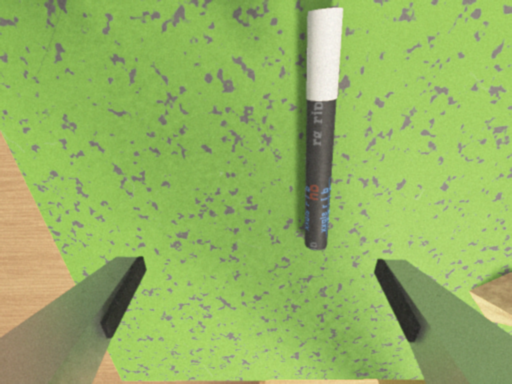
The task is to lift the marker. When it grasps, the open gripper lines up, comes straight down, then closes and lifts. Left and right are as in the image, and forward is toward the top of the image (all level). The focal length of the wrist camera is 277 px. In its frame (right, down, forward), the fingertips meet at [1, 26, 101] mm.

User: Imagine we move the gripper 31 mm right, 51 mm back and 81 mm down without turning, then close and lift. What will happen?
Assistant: It's held firmly, and lifts cleanly.

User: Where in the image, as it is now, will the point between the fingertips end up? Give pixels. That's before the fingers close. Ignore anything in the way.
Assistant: [303, 237]

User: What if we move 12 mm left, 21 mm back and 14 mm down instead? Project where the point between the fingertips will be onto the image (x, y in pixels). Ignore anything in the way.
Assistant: [232, 277]

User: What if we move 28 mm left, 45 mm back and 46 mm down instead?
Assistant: [211, 267]

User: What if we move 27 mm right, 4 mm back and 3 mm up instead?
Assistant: [333, 279]

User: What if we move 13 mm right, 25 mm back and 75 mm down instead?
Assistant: [280, 211]
